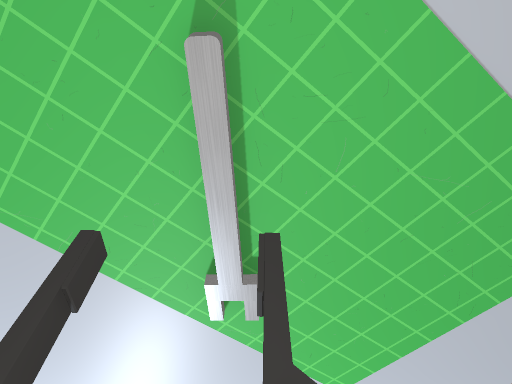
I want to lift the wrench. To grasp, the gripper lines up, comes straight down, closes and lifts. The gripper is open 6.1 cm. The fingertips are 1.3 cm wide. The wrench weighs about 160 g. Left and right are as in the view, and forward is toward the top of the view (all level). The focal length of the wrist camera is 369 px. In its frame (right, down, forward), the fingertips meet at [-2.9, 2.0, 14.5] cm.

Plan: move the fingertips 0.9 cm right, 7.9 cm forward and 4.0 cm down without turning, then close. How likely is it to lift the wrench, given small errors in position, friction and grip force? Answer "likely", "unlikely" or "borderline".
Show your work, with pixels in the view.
Open fingertips: [119, 8] and [285, 8]
Their height above the table: 0.4 cm
Way in: clear.
Between the pads: nothing. They close 0.2 cm to the side of it.
Answer: unlikely

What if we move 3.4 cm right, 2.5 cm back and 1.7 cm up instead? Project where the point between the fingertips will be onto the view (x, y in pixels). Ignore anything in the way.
[266, 324]

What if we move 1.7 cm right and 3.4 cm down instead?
[231, 196]

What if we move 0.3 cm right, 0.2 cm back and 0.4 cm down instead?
[190, 240]

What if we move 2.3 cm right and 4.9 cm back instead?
[241, 324]
